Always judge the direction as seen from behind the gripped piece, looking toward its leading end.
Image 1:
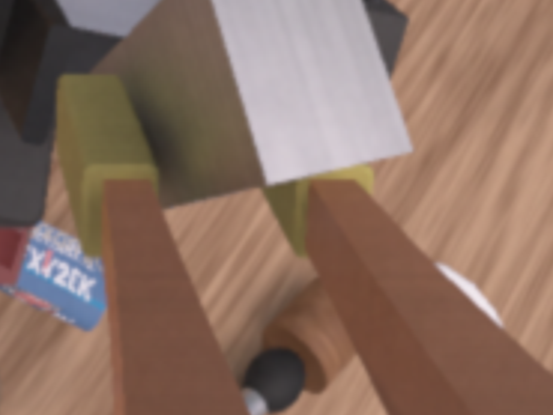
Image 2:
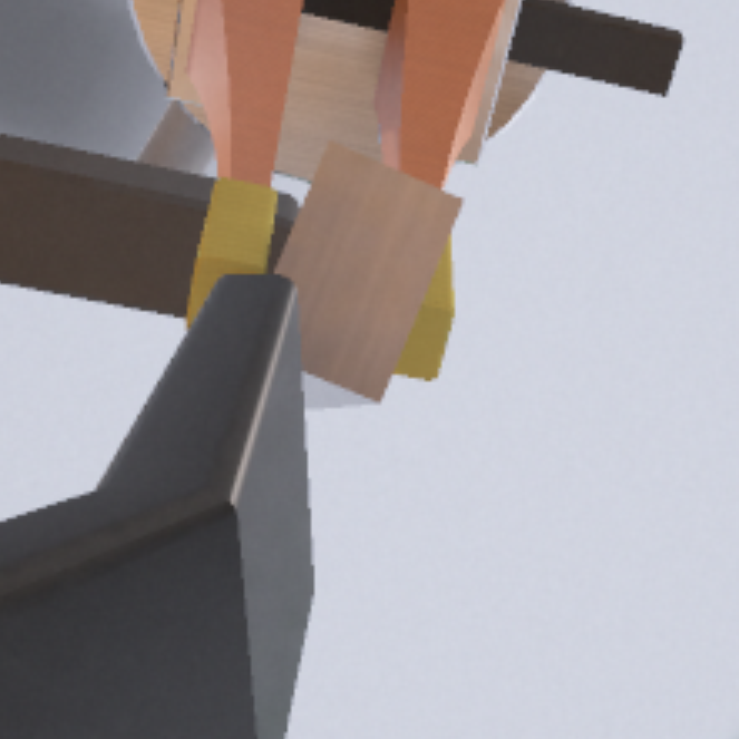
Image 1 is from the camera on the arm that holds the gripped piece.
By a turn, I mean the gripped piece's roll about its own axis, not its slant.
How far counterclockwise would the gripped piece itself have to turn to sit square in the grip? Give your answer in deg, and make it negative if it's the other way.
-12.0
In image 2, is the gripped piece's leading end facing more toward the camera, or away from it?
Toward
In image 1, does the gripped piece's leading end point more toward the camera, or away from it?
Away
